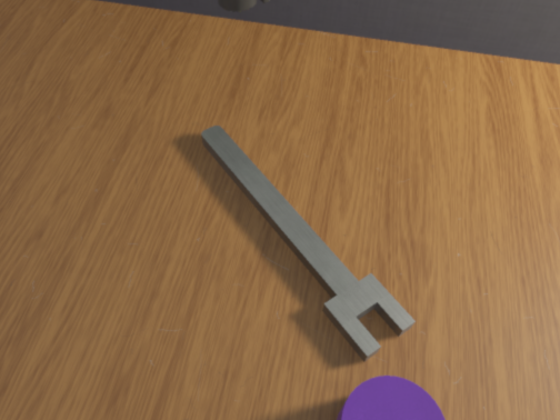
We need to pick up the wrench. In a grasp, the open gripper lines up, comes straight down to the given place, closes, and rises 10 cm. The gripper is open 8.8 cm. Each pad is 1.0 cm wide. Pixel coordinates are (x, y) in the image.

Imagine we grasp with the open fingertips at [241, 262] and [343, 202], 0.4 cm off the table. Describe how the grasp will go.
It's held firmly, and lifts cleanly.
